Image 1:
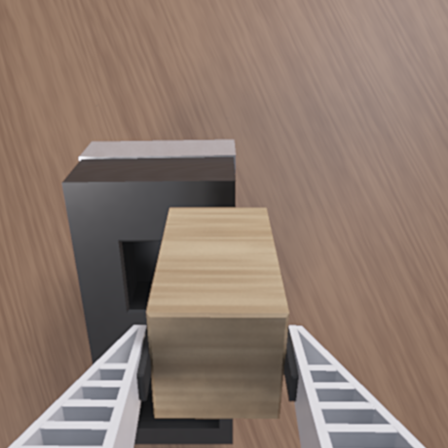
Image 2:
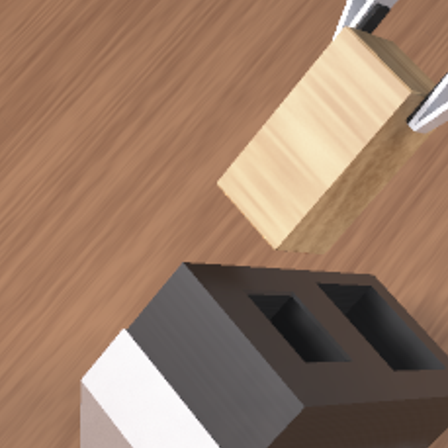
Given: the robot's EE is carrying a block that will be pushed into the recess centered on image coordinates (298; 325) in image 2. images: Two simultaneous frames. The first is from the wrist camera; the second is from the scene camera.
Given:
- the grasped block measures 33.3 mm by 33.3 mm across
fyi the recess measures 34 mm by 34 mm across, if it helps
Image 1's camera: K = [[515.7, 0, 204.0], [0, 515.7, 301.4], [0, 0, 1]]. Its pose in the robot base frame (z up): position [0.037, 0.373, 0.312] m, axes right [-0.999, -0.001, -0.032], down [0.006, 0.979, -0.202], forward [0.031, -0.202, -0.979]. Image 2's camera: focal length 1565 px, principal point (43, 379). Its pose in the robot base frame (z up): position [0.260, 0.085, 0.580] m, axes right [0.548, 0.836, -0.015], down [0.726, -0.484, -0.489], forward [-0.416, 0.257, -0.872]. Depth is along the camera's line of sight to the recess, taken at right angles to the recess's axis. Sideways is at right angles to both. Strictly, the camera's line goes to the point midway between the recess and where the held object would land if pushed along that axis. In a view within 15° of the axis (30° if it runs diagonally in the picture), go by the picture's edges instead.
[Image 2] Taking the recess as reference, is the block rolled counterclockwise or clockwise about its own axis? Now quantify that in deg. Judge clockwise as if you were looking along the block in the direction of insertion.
Clockwise, 1°
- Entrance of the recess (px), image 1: (163, 277)
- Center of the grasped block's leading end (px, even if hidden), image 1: (217, 250)
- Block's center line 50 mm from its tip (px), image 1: (217, 328)
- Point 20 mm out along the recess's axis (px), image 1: (159, 301)
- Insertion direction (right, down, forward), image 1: [0.02, -0.52, 0.85]
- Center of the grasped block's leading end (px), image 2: (269, 220)
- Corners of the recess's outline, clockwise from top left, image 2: (246, 291), (293, 293), (350, 359), (304, 360)
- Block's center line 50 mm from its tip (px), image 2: (364, 109)
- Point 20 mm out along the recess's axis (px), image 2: (334, 286)
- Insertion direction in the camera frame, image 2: [-0.56, 0.69, 0.46]
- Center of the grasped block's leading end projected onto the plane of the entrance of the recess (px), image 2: (221, 277)
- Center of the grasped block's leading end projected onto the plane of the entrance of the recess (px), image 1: (217, 221)
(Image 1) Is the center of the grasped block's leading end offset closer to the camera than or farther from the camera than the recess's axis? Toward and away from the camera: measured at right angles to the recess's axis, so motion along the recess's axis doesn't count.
Closer
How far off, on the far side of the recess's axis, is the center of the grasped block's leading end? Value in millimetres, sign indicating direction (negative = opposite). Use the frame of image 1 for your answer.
-29
